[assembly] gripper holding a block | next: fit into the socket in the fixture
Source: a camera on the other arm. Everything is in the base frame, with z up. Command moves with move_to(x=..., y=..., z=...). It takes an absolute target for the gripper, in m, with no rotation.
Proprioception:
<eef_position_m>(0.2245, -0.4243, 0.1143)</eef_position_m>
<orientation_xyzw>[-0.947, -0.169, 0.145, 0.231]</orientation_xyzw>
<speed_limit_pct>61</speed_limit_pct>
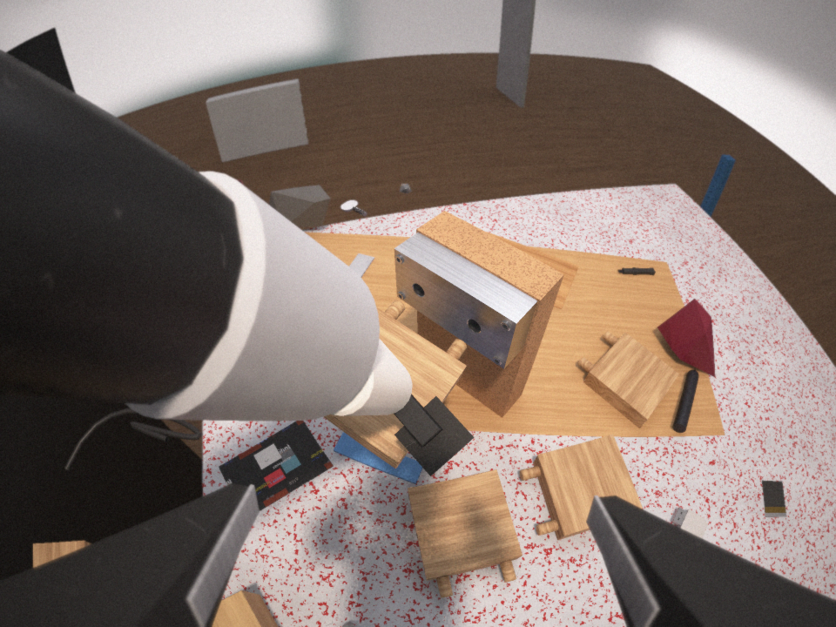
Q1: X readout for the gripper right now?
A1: 0.2245
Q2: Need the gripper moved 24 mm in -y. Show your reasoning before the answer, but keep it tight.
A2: Now at (0.2245, -0.4243, 0.1143)
Move by (0.0000, -0.0240, 0.0000)
x: 0.2245 + 0.0000 = 0.2245
y: -0.4243 - 0.0240 = -0.4483
z: 0.1143 + 0.0000 = 0.1143
So: move_to(x=0.2245, y=-0.4483, z=0.1143)
